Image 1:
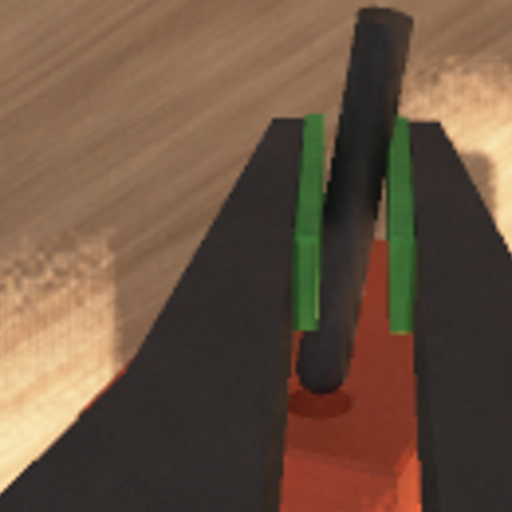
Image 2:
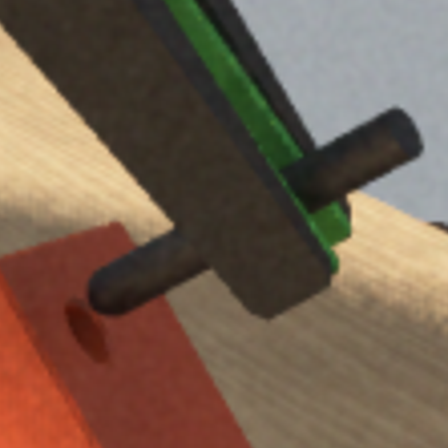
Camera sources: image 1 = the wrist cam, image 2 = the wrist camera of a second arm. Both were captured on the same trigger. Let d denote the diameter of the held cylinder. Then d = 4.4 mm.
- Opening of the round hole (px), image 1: (318, 398)
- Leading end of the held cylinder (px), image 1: (318, 390)
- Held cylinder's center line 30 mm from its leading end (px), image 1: (380, 47)
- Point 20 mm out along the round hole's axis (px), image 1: (316, 176)
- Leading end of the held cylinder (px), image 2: (93, 301)
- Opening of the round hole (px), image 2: (90, 331)
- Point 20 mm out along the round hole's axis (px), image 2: (284, 211)
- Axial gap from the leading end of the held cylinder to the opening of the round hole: 1.9 mm
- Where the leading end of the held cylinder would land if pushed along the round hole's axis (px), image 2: (75, 312)
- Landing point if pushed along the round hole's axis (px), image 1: (318, 411)
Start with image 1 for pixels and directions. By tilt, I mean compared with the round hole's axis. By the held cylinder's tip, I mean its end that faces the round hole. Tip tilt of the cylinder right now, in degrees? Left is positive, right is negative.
+10°
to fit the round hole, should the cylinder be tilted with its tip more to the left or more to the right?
right
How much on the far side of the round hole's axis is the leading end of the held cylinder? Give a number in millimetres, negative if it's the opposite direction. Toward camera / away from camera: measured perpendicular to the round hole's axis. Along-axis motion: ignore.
-2.0
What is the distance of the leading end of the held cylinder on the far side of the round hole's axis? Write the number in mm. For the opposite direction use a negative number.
-2.0
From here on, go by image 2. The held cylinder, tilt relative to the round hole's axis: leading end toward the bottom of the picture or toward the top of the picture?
Up
